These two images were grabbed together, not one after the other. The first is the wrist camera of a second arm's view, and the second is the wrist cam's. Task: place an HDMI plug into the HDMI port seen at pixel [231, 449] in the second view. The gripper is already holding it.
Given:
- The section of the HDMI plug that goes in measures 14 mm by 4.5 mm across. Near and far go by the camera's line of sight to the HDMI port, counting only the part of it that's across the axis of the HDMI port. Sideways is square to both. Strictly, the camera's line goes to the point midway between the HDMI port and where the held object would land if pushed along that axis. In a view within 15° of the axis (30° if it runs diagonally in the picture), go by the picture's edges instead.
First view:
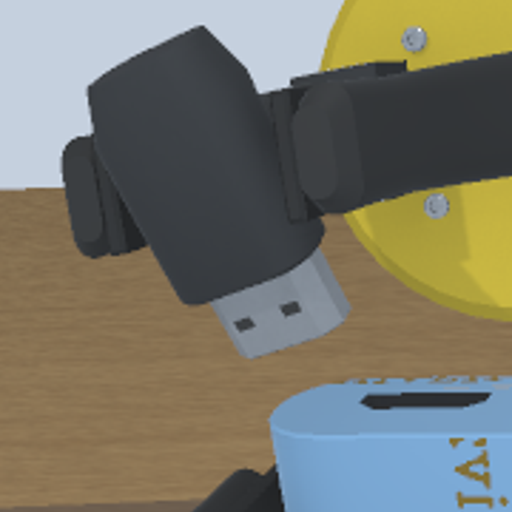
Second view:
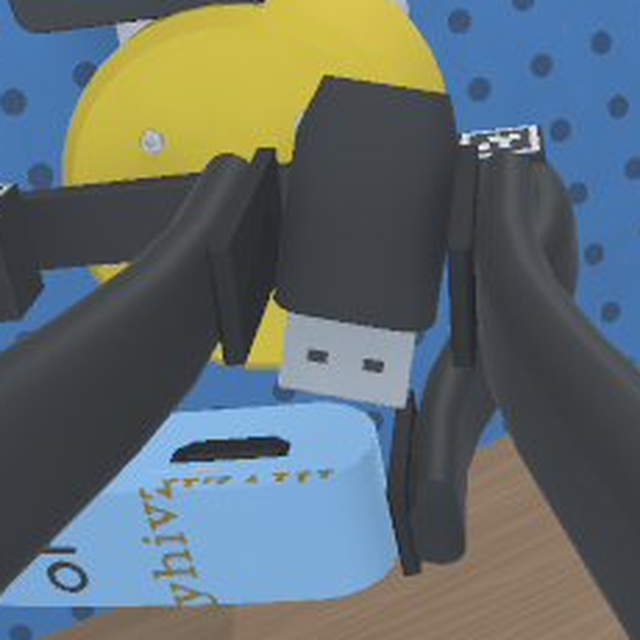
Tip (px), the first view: [292, 337]
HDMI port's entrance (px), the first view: [422, 400]
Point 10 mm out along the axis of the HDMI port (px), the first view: [412, 309]
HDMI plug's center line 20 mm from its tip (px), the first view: [206, 179]
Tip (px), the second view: [343, 393]
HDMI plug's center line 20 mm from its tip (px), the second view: [367, 216]
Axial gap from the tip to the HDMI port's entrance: 6.9 mm
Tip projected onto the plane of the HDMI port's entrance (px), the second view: [354, 445]
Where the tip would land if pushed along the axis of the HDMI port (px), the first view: [301, 398]
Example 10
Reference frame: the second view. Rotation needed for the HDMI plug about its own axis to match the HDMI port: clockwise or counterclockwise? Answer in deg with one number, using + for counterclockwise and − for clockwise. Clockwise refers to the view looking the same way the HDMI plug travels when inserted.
2
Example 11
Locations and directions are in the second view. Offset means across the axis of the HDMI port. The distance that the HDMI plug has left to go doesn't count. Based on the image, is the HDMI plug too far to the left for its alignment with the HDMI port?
No
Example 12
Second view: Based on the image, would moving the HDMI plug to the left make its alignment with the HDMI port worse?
No
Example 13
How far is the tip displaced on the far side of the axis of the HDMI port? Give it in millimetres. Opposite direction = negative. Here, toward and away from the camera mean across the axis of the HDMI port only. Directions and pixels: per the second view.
-5.1
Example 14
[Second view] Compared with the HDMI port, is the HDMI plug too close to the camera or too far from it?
Too close
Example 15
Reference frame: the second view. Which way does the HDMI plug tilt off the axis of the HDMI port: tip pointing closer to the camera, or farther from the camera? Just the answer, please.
Closer
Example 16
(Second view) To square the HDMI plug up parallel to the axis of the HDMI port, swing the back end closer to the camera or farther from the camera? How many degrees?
11° closer
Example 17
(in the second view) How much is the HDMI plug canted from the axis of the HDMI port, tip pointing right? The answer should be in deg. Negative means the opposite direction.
-19
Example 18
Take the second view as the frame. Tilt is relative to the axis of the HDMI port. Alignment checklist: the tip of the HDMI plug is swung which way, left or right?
left
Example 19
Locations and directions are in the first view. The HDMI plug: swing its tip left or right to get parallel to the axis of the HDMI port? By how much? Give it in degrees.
20° left
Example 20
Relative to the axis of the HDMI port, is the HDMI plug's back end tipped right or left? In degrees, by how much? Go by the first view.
20° left
